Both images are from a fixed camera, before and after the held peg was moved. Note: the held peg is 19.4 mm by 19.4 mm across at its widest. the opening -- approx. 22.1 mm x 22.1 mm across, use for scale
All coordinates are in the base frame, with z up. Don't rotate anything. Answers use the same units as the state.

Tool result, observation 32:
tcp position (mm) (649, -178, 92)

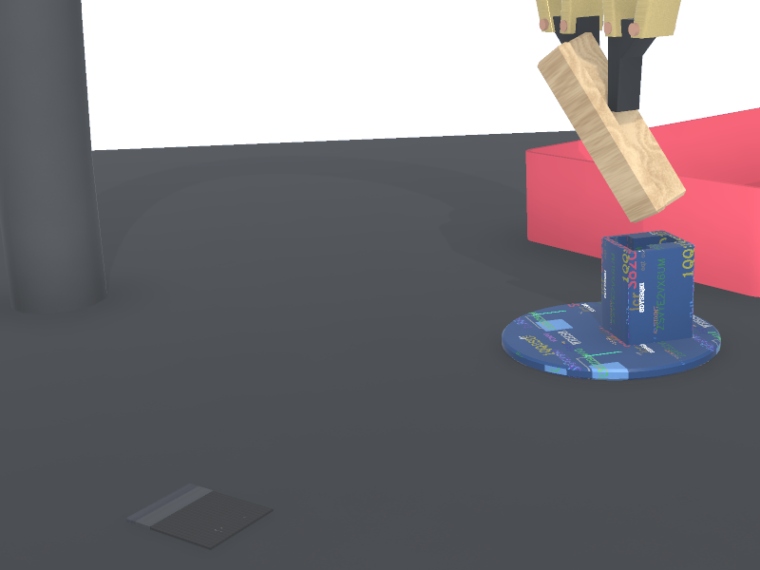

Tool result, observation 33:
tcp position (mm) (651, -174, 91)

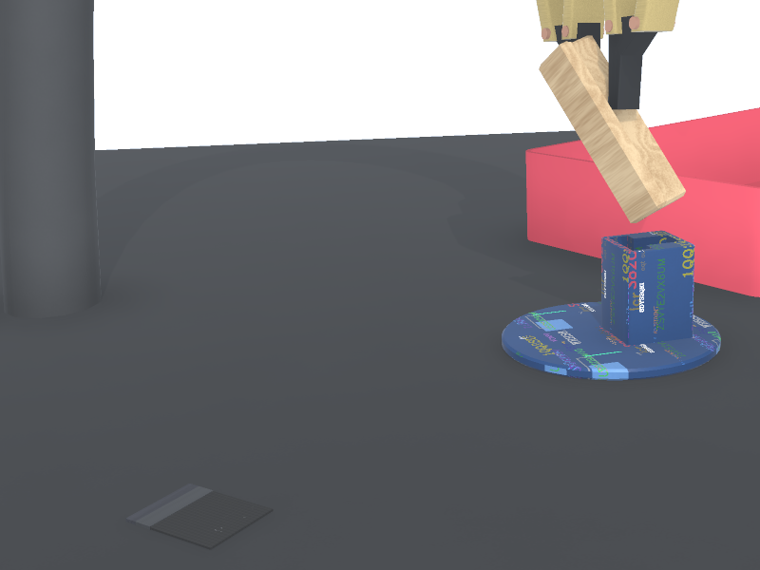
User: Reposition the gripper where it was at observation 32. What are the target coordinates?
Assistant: (649, -178, 92)
